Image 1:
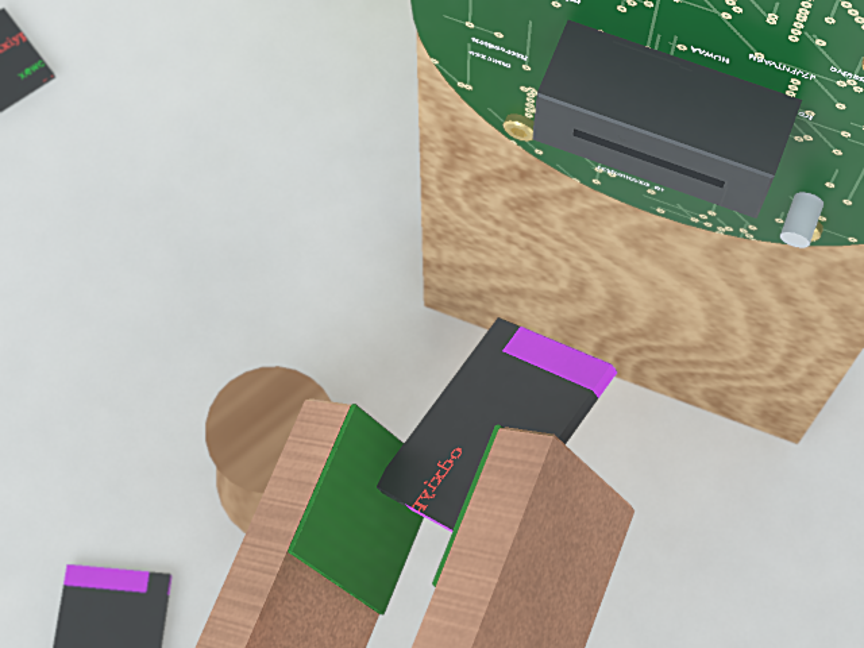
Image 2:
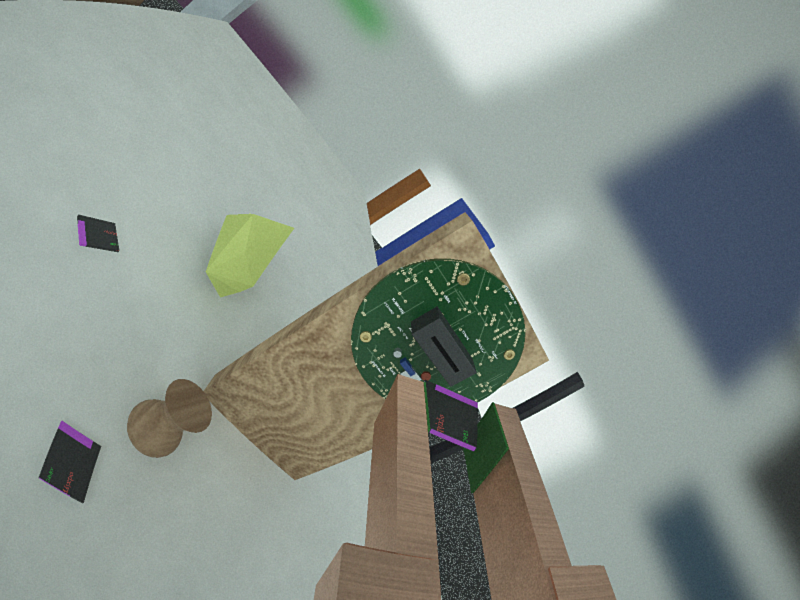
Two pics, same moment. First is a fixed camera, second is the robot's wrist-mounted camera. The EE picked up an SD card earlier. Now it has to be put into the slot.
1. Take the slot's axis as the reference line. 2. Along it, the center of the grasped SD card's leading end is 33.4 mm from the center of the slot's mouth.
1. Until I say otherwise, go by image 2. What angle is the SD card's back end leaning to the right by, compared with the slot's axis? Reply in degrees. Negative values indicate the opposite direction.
-8
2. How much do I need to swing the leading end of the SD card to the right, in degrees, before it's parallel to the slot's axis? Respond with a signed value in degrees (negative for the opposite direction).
-8
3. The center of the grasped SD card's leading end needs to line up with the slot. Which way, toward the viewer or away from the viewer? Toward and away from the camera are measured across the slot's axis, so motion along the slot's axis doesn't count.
Away
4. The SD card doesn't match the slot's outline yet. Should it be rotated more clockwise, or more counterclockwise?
It should be rotated more clockwise.
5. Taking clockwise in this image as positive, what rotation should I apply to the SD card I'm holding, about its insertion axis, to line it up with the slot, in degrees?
+35°
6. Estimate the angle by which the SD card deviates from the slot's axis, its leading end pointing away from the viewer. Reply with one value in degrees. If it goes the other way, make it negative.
12
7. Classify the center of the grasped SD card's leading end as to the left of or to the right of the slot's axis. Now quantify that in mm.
0.5 mm left
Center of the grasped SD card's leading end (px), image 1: (556, 343)
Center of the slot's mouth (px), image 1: (648, 158)
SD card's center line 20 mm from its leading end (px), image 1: (477, 451)
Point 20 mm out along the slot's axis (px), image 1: (604, 271)
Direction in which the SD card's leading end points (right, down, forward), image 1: [0.59, -0.78, 0.22]
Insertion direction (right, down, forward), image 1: [0.37, -0.87, 0.32]
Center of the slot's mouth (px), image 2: (445, 355)
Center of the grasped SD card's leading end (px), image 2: (450, 393)
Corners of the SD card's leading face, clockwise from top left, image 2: (425, 379), (478, 402), (475, 406), (423, 383)
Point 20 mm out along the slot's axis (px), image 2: (449, 378)
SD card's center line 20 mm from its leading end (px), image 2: (446, 418)
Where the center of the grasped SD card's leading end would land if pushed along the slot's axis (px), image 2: (443, 350)
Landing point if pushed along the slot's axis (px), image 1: (632, 151)
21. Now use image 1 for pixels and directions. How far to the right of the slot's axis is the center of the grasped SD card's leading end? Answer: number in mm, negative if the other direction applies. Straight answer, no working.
-2.7
